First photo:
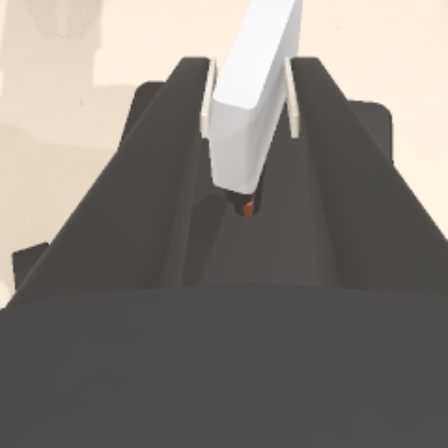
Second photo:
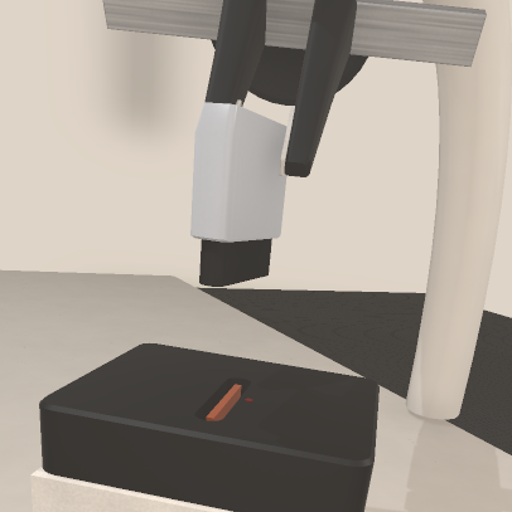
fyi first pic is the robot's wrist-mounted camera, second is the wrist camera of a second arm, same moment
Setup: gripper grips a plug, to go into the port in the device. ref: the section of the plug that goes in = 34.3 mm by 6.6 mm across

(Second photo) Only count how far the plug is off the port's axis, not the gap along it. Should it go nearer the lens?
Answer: Yes
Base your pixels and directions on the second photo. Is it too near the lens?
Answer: No
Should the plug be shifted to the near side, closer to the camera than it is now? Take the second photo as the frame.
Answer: Yes
